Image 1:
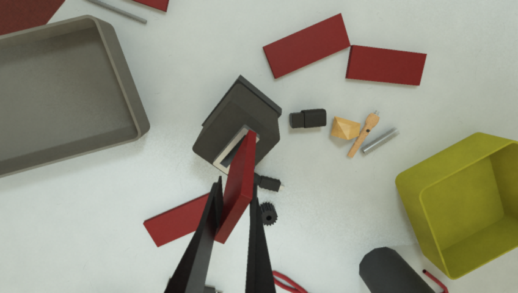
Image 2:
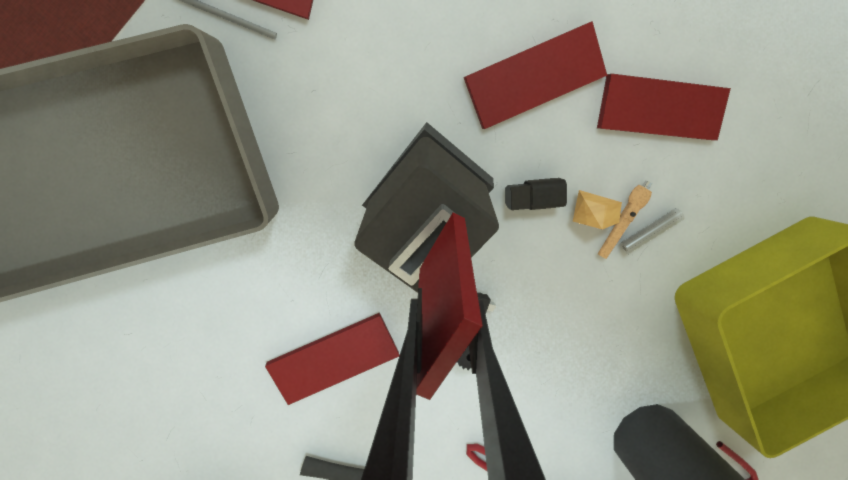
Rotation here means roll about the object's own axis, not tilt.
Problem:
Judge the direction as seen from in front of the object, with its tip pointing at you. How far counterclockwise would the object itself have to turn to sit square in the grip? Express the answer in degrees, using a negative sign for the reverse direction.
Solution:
-28
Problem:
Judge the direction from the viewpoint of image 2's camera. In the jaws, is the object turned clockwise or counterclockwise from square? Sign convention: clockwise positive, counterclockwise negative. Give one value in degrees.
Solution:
28
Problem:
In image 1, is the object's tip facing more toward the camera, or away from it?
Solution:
Away
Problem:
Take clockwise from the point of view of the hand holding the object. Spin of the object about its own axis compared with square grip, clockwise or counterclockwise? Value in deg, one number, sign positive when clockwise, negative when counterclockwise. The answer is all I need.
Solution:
28
